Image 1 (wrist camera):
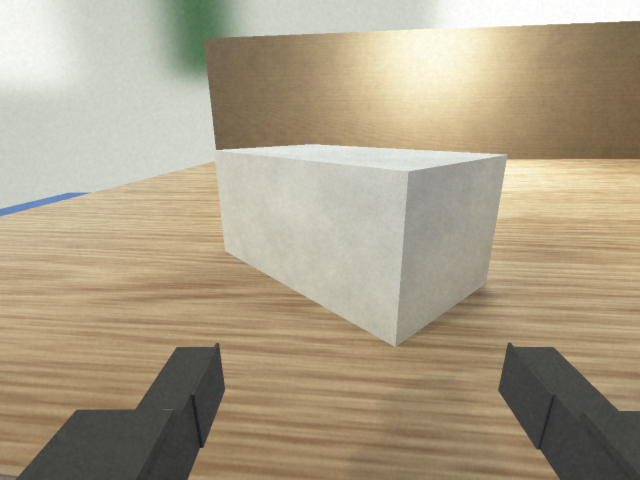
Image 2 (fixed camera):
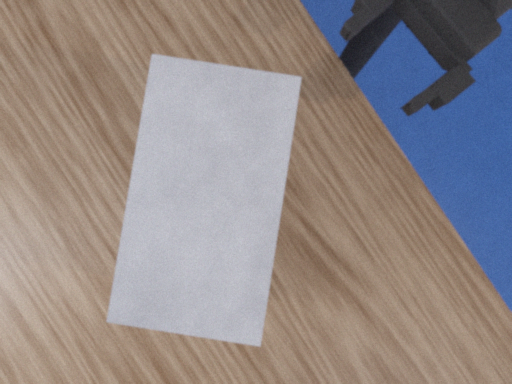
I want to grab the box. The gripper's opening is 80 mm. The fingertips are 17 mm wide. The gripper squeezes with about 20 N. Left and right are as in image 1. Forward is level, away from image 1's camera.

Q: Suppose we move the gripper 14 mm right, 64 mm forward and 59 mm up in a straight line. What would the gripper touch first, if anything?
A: Nothing
